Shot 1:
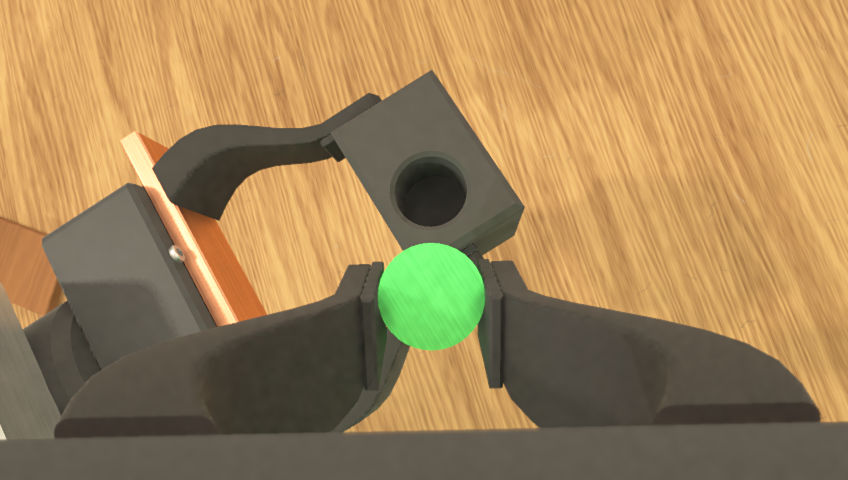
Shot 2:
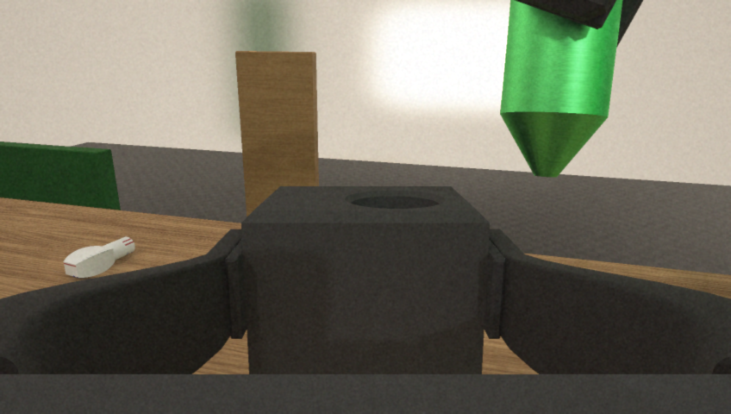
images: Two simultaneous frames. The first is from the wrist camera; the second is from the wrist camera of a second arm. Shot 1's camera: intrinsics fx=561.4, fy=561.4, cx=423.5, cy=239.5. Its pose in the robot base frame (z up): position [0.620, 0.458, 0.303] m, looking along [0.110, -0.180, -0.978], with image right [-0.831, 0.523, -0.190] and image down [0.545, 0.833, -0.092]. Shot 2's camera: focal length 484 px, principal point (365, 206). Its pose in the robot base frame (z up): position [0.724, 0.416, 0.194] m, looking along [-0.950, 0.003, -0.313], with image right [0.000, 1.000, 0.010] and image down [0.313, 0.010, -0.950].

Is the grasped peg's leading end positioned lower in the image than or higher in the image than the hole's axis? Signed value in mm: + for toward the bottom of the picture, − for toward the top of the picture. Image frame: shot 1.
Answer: 29.4
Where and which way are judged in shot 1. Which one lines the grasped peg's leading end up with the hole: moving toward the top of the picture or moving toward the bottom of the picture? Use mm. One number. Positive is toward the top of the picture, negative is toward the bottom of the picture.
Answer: 29.4
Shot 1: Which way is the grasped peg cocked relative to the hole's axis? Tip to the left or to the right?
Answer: left
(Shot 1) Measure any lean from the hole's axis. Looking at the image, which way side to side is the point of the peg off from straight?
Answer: Left
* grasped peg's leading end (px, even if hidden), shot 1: (431, 304)
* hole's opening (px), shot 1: (430, 190)
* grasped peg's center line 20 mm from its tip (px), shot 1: (431, 301)
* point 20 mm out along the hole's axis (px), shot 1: (422, 167)
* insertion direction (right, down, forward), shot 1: [0.09, 0.16, 0.98]
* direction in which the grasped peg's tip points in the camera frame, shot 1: [0.01, 0.15, 0.99]
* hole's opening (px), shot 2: (394, 198)
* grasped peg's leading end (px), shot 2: (545, 176)
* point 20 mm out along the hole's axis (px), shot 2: (396, 100)
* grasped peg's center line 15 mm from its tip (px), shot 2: (554, 88)
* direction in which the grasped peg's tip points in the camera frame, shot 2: [-0.06, 0.99, 0.14]
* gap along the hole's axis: 6.7 mm
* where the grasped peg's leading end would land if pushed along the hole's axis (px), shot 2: (542, 213)
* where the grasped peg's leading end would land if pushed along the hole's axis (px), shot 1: (433, 306)
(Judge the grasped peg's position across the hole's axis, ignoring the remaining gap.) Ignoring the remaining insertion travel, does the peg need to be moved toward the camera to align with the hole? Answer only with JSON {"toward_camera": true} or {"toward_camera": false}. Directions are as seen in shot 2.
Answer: {"toward_camera": false}
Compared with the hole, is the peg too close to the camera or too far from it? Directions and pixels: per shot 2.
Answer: Too close
